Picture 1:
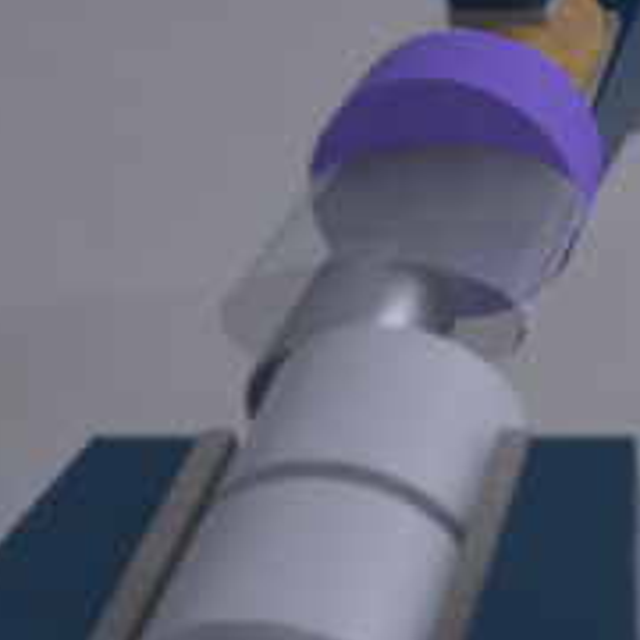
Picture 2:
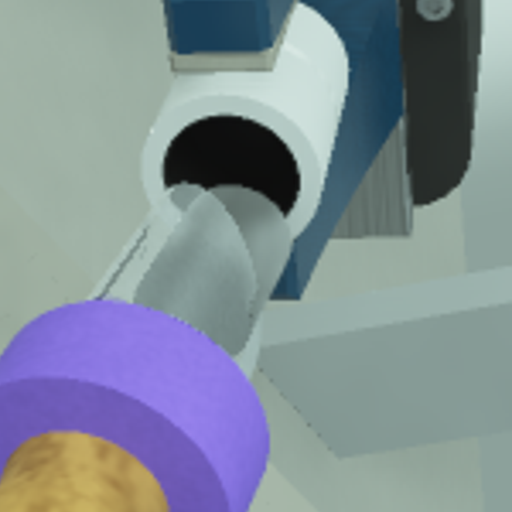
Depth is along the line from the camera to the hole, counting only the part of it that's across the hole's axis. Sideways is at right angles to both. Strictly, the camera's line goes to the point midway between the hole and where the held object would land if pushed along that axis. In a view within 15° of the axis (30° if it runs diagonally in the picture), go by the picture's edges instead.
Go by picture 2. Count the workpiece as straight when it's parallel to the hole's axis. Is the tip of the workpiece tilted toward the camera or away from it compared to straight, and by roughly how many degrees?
Toward the camera, 3°

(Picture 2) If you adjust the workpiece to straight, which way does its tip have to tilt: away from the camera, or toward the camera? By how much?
Away from the camera, 3 degrees

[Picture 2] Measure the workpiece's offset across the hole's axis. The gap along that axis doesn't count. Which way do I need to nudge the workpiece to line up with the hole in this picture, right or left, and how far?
Left, 2.2 mm

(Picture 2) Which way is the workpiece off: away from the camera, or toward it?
away

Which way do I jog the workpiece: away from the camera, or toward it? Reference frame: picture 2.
toward

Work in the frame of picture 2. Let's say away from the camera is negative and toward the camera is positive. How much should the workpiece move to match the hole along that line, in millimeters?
+4.8 mm

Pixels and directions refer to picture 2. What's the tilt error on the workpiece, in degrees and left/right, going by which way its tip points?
7° right
